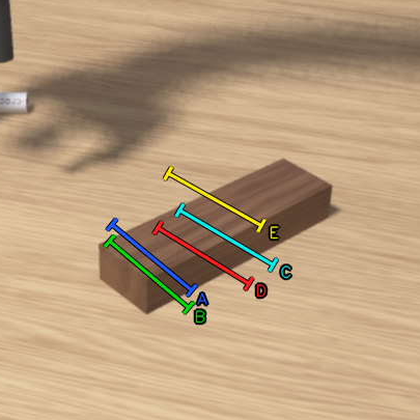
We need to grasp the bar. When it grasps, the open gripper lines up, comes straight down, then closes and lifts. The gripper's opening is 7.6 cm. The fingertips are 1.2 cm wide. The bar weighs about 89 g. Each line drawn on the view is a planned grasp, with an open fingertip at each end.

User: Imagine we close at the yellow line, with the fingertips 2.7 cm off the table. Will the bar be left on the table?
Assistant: Yes.
